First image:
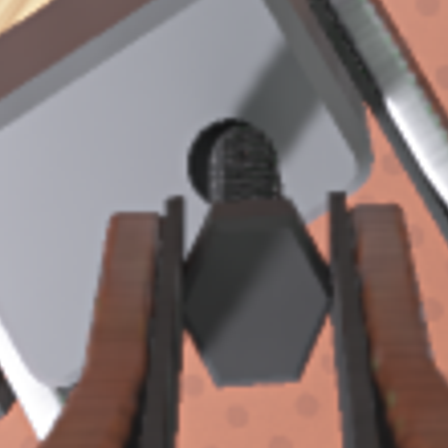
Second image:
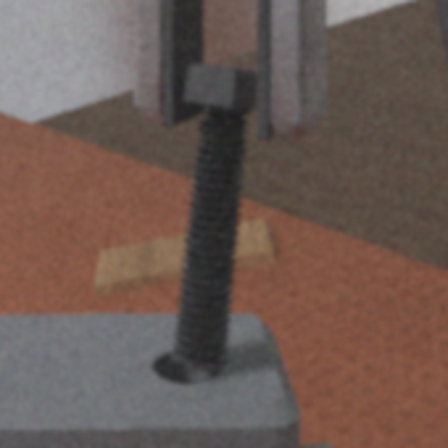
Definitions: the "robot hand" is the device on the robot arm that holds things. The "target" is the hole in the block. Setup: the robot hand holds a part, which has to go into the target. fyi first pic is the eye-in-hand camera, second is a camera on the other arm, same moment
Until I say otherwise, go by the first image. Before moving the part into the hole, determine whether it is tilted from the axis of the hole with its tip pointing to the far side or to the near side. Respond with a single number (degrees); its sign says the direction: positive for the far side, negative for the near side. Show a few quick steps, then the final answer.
Tip at [243, 163]
30 mm back along its center line: [255, 301]
If it were straight, that would be at [243, 403]
The difference has a component of 96.3 px to the near side
At about 16.85 px/mm, that's 96.3 / 16.85 = 5.7 mm
Its tail end leans asin(5.7 / 30) = 11° that way, so its tip points to the far side
Final answer: +11
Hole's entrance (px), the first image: [229, 163]
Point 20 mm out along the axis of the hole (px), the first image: [226, 307]
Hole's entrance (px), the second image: [186, 366]
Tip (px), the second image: [198, 361]
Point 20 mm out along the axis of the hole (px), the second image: [187, 173]
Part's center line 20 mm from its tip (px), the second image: [219, 163]
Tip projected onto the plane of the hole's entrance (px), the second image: [198, 368]
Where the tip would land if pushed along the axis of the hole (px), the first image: [243, 159]
